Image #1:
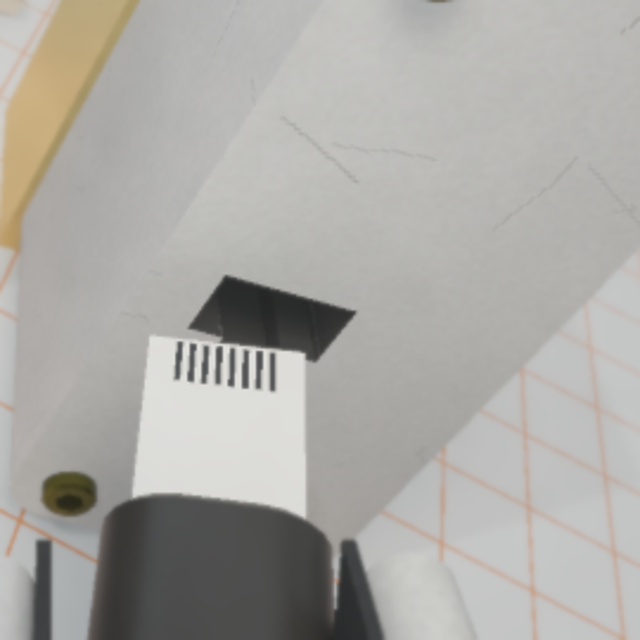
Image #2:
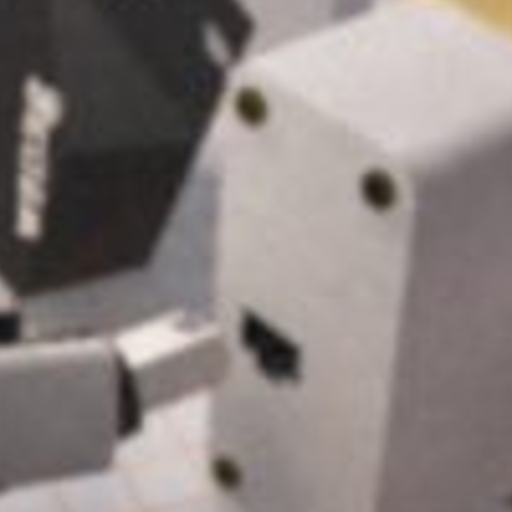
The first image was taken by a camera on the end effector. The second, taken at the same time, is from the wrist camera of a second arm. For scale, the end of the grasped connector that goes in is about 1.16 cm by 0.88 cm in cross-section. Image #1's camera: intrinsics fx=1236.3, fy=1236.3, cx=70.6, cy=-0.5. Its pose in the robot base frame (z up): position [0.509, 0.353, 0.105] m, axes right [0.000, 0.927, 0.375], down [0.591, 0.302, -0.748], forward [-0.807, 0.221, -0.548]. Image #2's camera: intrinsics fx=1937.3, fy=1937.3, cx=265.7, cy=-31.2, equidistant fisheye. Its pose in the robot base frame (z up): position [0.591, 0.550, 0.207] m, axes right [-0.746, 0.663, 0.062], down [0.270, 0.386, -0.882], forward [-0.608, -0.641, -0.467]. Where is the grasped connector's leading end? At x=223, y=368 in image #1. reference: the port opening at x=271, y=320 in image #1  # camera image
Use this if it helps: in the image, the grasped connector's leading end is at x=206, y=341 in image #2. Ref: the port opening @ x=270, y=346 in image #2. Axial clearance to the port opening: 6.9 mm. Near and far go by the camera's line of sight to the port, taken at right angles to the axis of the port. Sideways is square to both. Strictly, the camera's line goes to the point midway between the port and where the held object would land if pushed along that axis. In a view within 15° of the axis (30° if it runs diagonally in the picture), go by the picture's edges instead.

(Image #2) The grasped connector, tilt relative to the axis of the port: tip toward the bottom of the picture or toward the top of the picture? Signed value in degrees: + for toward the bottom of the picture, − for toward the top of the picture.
3
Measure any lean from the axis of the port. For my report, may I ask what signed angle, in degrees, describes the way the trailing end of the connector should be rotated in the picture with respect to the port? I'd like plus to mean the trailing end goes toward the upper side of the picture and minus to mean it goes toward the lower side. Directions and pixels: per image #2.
-3°
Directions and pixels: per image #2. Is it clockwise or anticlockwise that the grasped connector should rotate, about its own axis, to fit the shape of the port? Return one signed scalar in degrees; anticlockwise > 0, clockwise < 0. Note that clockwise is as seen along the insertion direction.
-22
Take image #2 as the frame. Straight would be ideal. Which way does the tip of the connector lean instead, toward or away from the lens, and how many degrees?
Toward the lens, 8°
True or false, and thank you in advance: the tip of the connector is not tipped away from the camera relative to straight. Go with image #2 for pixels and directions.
True
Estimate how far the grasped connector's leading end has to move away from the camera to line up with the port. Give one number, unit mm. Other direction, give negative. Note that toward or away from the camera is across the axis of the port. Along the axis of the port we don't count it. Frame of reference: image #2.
-3.2
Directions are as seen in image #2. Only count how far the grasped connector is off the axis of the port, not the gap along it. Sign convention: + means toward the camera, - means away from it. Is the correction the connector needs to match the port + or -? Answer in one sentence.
The correction is +.
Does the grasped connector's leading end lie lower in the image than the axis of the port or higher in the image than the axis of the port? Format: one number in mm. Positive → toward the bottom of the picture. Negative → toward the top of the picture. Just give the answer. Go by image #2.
-4.6
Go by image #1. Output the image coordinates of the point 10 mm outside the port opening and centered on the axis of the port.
x=289, y=424
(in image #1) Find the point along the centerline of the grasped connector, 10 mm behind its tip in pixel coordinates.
x=217, y=485
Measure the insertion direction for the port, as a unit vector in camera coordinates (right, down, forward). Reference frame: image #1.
[0.00, -0.59, 0.81]
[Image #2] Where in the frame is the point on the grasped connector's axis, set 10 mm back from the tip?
x=145, y=367
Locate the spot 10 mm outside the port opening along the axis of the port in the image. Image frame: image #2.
x=215, y=374
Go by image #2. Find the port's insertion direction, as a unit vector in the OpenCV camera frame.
[0.75, -0.27, 0.61]
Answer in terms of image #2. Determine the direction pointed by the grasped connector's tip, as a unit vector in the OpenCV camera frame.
[0.83, -0.27, 0.49]
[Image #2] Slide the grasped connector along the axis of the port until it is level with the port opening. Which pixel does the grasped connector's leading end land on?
x=244, y=322
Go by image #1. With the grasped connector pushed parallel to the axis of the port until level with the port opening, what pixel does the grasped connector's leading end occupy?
x=214, y=298
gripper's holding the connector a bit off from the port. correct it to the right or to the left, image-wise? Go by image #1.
to the right
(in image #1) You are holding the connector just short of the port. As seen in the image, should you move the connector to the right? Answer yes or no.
Yes
